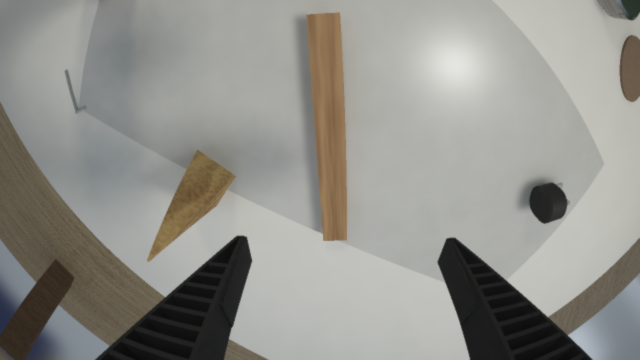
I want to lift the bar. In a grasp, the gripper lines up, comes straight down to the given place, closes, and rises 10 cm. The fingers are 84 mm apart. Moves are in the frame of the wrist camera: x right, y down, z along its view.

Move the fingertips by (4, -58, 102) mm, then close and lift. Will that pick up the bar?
Yes

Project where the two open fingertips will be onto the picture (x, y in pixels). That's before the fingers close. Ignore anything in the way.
(287, 144) and (391, 147)
